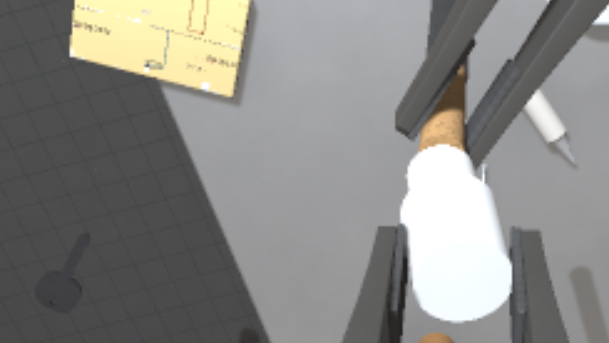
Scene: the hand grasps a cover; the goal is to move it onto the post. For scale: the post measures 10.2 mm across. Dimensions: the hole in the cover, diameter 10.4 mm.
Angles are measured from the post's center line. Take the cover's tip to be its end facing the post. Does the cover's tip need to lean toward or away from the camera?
It needs to lean away from the camera.
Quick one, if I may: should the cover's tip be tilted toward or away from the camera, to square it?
Away
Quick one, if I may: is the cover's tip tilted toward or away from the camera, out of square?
Toward
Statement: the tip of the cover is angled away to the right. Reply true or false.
false
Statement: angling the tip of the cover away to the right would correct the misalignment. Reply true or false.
true
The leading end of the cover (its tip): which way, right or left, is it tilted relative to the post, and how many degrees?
Left, 8°
